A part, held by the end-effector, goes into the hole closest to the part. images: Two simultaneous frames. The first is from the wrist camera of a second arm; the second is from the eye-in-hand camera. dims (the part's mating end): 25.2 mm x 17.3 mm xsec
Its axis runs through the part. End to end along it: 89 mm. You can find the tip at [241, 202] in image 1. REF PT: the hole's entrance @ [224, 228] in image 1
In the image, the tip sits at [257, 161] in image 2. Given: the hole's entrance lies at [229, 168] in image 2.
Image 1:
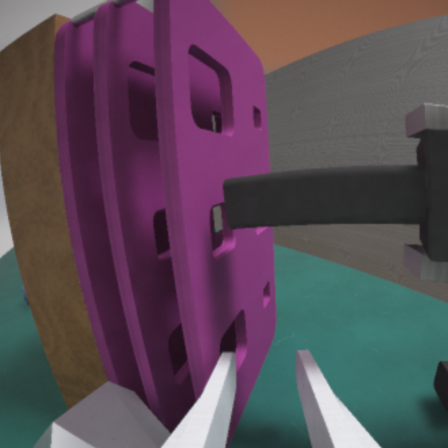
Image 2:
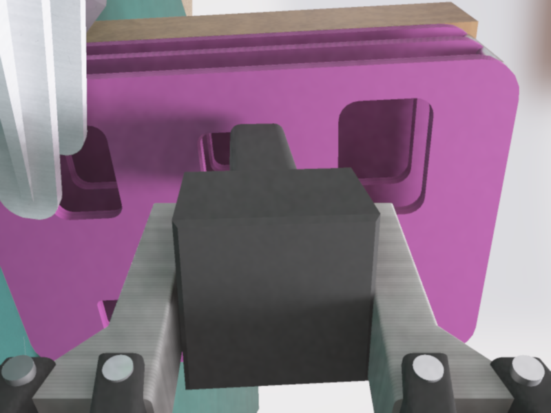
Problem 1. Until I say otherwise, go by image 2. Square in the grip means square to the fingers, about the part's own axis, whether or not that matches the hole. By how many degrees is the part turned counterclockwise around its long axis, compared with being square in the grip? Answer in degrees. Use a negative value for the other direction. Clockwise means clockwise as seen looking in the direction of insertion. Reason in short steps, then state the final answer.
Across its tip, its midline runs from [231, 161] to [283, 160]
Square in the fingers, that would run from [231, 161] to [283, 160]
So it's rolled about 0°
Answer: 0

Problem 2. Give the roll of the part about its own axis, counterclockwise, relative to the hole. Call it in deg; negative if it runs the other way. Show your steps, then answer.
Across its tip, its midline runs from [231, 161] to [283, 160]
Matched to the hole, that would run from [231, 163] to [283, 159]
So it's rolled about 3° clockwise
Answer: -3

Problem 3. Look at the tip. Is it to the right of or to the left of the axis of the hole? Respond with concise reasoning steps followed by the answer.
Tip at [257, 161], hole at [229, 168]
Gap along the axis ≈ 10.0 mm
Pushed straight in, it lands at [258, 148]
Its miss has a component of 26.5 px right
Scale that way ≈ 2.88 px/mm
Offset = 26.5 / 2.88 = 9.2 mm
Answer: right

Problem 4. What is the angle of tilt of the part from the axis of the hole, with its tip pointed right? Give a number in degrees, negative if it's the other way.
-3

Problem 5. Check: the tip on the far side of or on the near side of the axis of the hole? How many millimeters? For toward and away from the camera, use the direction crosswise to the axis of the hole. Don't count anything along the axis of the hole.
8.9 mm to the near side

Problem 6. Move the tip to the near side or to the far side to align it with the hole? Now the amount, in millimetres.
8.9 mm to the far side

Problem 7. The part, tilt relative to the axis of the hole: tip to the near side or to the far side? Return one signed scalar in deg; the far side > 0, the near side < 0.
10

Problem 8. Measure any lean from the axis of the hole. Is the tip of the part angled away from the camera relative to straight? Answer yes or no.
yes
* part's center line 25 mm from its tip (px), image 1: [309, 196]
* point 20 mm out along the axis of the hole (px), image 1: [274, 227]
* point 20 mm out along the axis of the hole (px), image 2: [225, 196]
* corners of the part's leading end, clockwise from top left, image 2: [230, 124], [284, 123], [283, 196], [232, 197]
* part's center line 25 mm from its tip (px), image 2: [261, 187]
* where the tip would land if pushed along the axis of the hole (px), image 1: [215, 203]

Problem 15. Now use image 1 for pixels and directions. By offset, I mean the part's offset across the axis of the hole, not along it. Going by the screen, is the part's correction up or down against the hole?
The correction is down on the screen.

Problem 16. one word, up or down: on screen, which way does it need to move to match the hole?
down
